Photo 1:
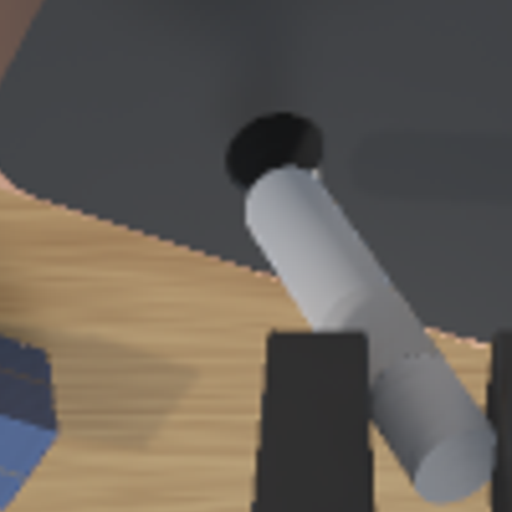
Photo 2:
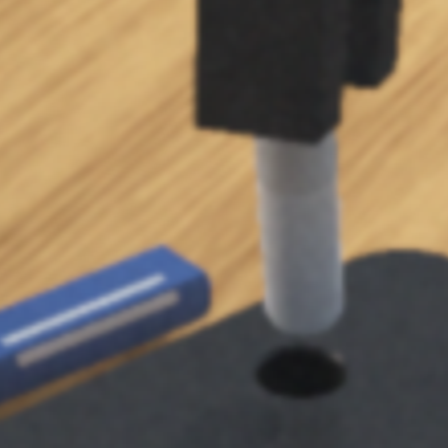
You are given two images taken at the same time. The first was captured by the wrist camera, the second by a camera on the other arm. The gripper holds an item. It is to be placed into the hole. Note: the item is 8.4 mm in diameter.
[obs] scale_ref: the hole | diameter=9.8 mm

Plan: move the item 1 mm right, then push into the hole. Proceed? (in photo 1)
No. Swing the item's rear end 11 degrees left, pivoting on its leading end. Then make that move, and guide it straight in.
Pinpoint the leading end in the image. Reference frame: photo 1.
(280, 199)
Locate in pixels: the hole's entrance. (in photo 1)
(276, 156)
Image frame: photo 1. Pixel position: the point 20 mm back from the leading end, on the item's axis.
(363, 323)
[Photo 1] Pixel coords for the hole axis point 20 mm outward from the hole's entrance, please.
(315, 282)
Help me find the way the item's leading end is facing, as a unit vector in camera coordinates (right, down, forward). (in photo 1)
[-0.38, -0.65, 0.66]
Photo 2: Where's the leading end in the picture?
(305, 310)
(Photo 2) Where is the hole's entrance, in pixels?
(301, 371)
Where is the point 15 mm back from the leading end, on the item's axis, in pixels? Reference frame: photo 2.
(298, 205)
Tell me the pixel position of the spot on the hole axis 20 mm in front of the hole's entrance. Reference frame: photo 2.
(302, 210)
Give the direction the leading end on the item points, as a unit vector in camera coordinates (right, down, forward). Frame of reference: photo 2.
[0.09, 0.67, 0.73]
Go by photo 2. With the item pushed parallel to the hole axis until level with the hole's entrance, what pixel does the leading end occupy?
(304, 367)
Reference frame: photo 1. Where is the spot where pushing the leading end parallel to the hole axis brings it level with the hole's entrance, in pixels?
(268, 156)
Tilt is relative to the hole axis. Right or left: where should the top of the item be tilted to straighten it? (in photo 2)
right
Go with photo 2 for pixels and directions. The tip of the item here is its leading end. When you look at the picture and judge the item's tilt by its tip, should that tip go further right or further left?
The tip should go further left.
